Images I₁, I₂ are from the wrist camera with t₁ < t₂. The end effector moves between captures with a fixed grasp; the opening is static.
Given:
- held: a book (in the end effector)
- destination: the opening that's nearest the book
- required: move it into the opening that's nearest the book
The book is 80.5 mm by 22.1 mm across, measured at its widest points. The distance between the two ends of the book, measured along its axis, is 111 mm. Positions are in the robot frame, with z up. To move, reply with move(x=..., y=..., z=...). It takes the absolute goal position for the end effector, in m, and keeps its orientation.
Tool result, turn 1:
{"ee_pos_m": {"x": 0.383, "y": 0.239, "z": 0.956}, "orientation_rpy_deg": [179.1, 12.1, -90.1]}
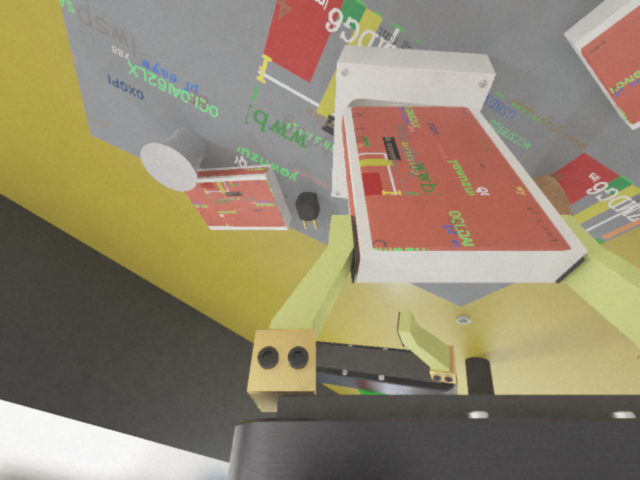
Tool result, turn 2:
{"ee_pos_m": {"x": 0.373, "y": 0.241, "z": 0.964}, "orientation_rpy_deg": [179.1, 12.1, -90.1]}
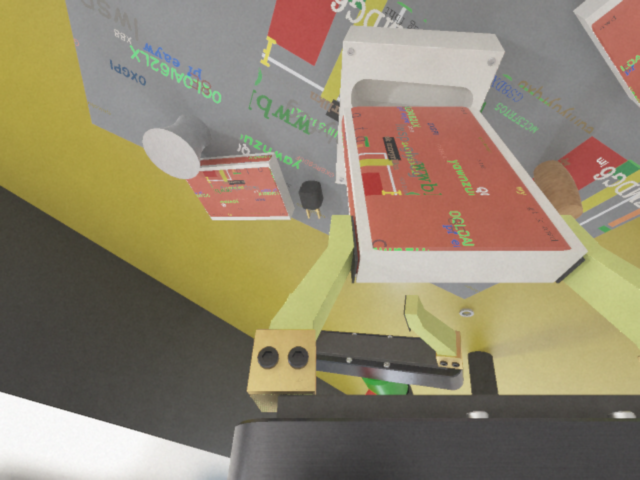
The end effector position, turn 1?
{"x": 0.383, "y": 0.239, "z": 0.956}
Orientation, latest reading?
[179.1, 12.1, -90.1]
